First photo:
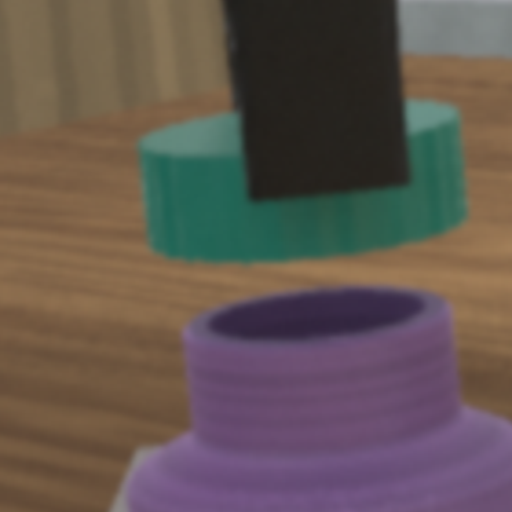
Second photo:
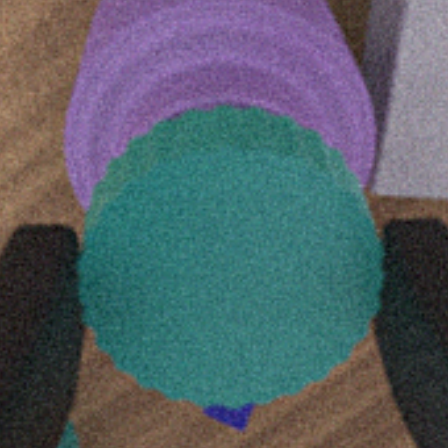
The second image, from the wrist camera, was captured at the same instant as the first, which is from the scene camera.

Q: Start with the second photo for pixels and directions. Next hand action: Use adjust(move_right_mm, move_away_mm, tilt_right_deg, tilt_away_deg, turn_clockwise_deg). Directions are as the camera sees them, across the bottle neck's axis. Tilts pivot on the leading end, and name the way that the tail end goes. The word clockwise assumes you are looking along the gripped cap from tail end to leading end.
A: adjust(0.1, 0.0, 0, 0, 0)
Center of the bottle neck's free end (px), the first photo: [316, 314]
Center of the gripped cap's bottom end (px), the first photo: [308, 230]
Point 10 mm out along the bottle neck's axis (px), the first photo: [308, 238]
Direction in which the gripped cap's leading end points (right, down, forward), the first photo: [0.10, 0.98, 0.16]
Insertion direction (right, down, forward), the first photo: [0.10, 0.98, 0.17]
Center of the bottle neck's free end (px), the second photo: [225, 202]
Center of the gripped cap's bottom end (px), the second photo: [227, 237]
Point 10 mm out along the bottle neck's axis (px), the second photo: [227, 233]
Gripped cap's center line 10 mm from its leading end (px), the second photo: [230, 273]
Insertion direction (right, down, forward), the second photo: [0.02, -0.39, 0.92]
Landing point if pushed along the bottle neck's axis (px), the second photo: [224, 202]
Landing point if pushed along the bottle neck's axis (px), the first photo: [316, 314]
